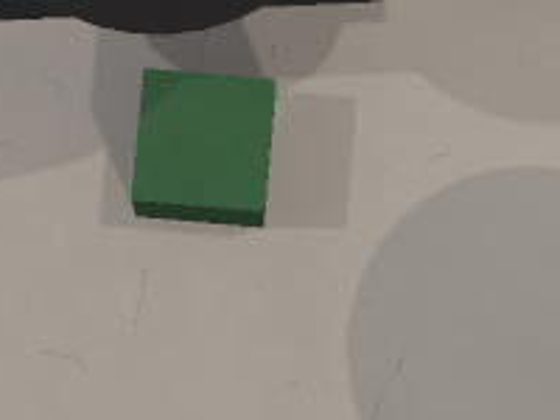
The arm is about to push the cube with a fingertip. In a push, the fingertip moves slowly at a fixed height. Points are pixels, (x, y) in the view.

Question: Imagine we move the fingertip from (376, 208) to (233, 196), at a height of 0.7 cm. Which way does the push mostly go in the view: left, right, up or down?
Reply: left

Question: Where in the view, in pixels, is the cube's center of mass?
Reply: (204, 149)

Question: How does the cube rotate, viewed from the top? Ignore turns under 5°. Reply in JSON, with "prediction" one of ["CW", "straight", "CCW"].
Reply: {"prediction": "CW"}
